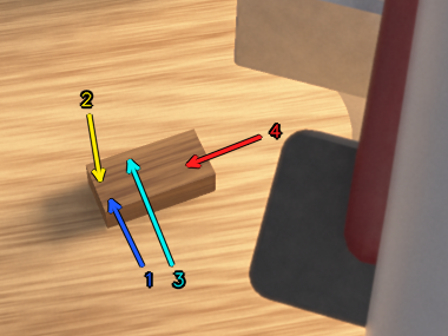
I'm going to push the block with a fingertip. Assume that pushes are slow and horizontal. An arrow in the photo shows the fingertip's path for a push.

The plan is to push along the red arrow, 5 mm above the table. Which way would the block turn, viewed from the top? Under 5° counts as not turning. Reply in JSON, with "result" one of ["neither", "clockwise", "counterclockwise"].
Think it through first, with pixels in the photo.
The push goes from (259, 137) to (188, 164).
In the photo, it goes mostly left.
The center of mass is at (151, 178).
The push's line passes through the center of mass.
Pushing left, through the center of mass, slides it with almost no turn.
Answer: {"result": "neither"}
